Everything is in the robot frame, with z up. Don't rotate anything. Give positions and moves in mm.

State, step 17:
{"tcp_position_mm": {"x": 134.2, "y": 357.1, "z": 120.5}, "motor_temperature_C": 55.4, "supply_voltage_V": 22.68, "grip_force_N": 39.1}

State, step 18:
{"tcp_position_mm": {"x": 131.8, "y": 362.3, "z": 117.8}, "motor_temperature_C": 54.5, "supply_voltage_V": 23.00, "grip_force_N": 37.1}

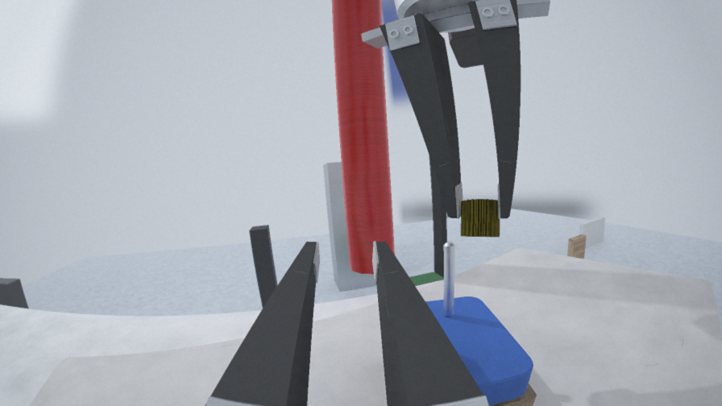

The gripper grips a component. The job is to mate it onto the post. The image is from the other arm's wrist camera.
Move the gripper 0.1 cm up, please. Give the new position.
{"x": 131.8, "y": 362.3, "z": 118.8}
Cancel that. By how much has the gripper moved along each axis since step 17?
{"x": -2.4, "y": 5.2, "z": -2.7}
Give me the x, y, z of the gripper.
{"x": 131.8, "y": 362.3, "z": 117.8}
